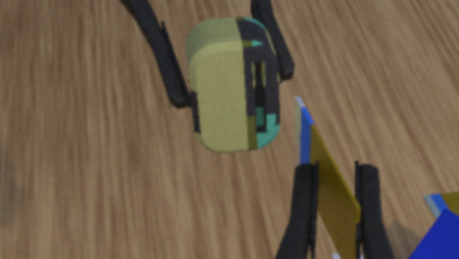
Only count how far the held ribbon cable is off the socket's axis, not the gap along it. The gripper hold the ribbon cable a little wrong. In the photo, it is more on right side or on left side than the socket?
Right side
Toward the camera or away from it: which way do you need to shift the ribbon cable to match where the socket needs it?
Away
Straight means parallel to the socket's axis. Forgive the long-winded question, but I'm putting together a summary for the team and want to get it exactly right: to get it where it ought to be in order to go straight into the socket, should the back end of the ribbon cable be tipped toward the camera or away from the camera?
Toward
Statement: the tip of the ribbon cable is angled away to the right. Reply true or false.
false
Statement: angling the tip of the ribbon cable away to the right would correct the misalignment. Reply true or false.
true
